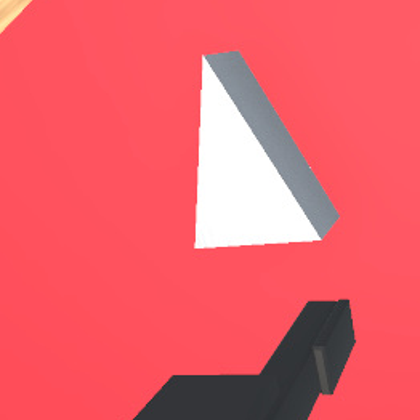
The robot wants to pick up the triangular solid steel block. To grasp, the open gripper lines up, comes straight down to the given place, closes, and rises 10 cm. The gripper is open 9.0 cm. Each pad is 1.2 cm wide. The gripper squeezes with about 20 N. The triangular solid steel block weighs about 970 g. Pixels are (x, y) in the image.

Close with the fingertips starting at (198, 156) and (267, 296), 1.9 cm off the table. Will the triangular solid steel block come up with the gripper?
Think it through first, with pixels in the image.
Way in: clear.
The fingers overlap it by 1.8 cm from their tips.
They meet a corner or a slope.
That's too steep for friction to hold.
Answer: No
